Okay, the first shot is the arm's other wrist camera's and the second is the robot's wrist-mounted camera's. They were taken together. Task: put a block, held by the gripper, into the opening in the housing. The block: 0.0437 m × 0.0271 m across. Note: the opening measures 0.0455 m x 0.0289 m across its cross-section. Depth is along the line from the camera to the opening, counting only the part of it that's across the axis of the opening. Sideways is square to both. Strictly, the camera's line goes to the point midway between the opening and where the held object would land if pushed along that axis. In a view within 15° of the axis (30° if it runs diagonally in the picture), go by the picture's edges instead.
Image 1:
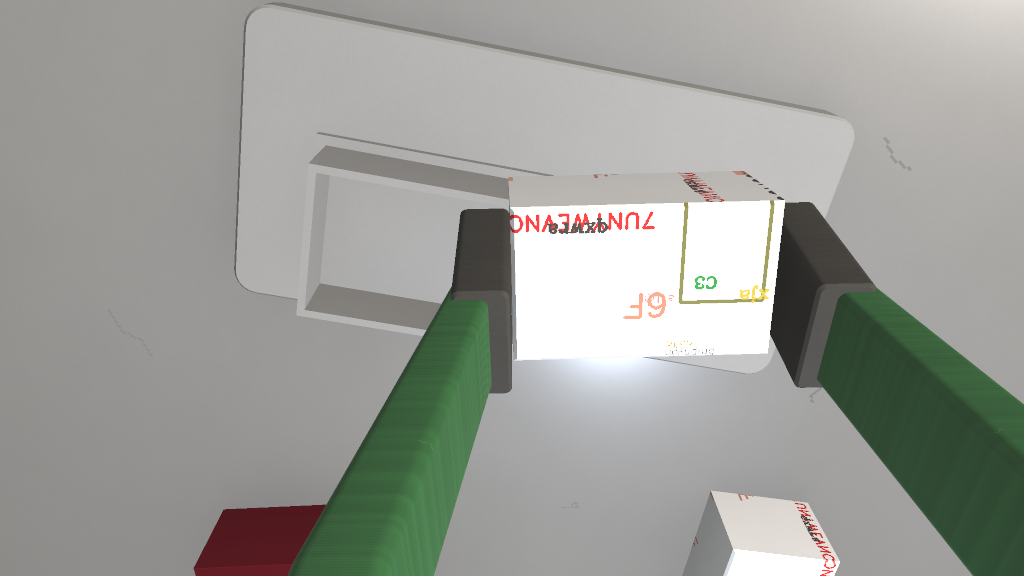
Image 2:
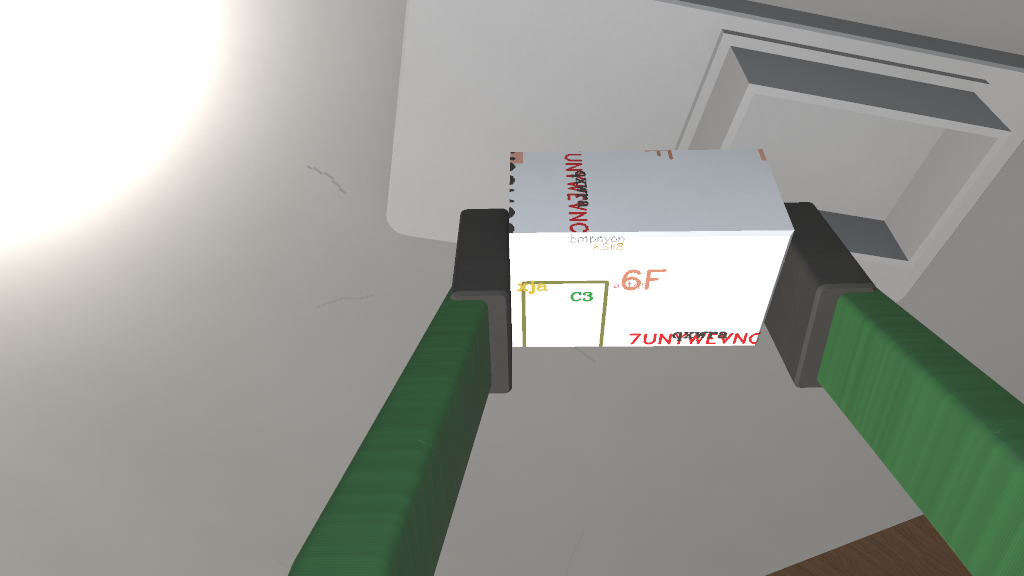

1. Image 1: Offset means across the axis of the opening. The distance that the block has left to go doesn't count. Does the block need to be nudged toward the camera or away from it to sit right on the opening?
Away from it
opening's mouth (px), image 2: (838, 184)
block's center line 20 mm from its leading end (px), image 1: (641, 278)
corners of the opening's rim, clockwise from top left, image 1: (316, 172), (554, 215), (525, 346), (304, 309)
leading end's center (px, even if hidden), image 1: (623, 242)
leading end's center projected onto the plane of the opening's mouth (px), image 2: (627, 205)
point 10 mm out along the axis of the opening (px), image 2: (857, 217)
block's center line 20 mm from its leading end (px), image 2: (640, 284)
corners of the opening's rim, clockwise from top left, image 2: (754, 93), (998, 138), (908, 261), (693, 227)
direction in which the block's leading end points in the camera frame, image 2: [0.01, -0.71, 0.70]
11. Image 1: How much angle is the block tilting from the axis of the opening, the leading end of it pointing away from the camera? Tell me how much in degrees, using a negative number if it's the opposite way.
3
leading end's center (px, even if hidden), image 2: (628, 209)
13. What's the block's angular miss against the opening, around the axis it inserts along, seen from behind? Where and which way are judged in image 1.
12 degrees counterclockwise
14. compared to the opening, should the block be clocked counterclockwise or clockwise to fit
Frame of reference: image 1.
clockwise
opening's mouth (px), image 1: (426, 264)
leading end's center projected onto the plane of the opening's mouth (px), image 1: (622, 240)
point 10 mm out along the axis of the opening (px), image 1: (420, 284)
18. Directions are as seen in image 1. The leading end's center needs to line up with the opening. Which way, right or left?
left
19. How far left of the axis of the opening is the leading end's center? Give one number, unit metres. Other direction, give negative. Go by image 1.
-0.0385
